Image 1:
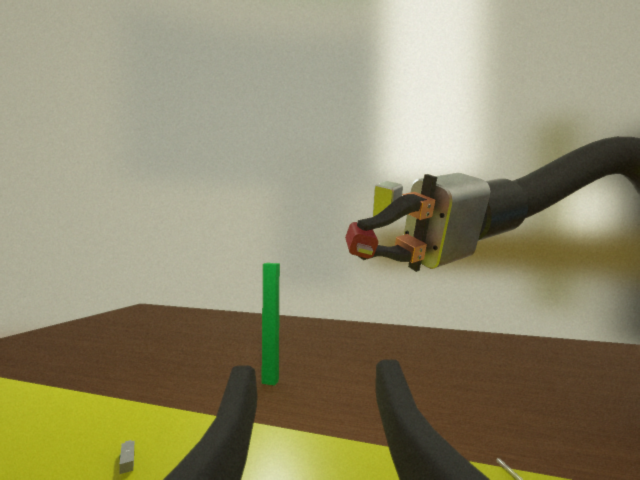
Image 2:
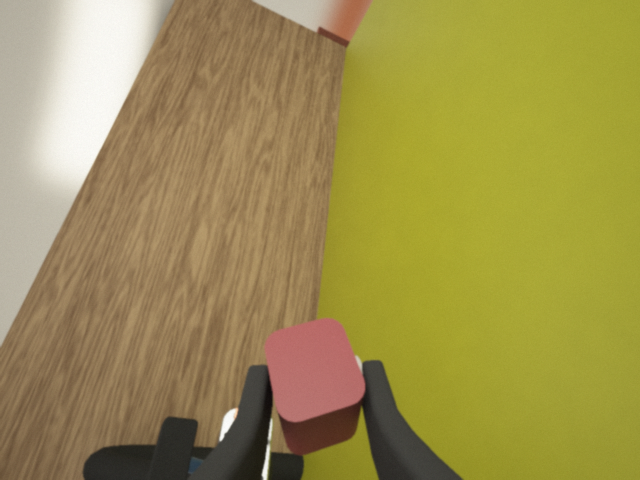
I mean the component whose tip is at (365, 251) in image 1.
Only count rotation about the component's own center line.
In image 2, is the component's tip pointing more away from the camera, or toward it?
Away
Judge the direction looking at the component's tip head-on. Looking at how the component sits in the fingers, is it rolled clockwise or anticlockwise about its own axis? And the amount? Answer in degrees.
Clockwise, 14°
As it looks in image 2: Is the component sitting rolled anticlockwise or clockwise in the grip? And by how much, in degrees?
Anticlockwise, 14°
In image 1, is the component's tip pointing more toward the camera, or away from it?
Toward
